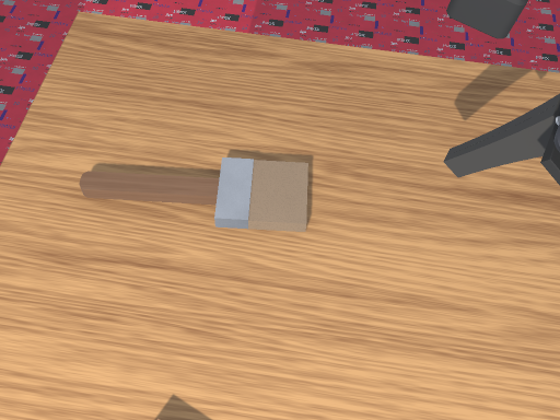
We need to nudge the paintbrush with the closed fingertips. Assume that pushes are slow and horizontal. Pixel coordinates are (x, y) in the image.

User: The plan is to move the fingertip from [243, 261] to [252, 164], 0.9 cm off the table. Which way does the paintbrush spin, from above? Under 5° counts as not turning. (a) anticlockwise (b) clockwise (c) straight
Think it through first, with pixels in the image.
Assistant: In the image, it goes mostly up.
The center of mass is at [222, 191].
The push's line passes right of the center of mass.
Pushing up, right of the center of mass, turns it counterclockwise.
Answer: a
